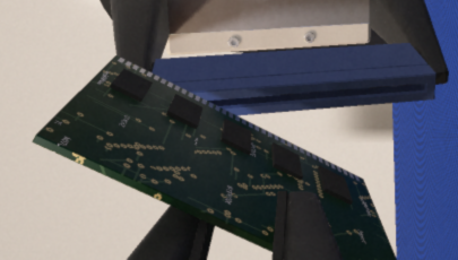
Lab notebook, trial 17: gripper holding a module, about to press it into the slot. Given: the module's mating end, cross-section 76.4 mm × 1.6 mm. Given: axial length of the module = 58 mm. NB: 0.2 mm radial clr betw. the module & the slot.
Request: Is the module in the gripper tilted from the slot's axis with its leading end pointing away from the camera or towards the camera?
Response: away
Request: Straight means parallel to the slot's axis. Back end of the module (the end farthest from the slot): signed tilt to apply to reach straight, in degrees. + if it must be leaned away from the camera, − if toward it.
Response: 9°
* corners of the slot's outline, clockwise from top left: (164, 105), (421, 85), (420, 91), (164, 111)
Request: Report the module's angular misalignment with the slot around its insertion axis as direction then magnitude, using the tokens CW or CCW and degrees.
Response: CW 31
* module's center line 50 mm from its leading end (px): (238, 209)
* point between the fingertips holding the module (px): (248, 201)
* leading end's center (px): (243, 121)
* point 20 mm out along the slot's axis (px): (307, 131)
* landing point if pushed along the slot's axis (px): (242, 111)
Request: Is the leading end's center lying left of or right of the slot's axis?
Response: left
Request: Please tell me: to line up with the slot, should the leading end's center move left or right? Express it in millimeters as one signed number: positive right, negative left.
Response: 16
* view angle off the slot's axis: 26°
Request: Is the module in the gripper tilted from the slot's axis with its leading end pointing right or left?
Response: right
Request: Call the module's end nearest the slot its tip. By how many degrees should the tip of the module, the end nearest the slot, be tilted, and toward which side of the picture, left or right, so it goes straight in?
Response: 2° to the left
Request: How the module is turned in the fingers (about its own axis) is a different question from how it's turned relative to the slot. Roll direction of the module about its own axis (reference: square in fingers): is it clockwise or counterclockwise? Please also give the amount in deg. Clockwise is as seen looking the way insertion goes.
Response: clockwise, 30°
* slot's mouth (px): (297, 97)
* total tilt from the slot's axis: 9°
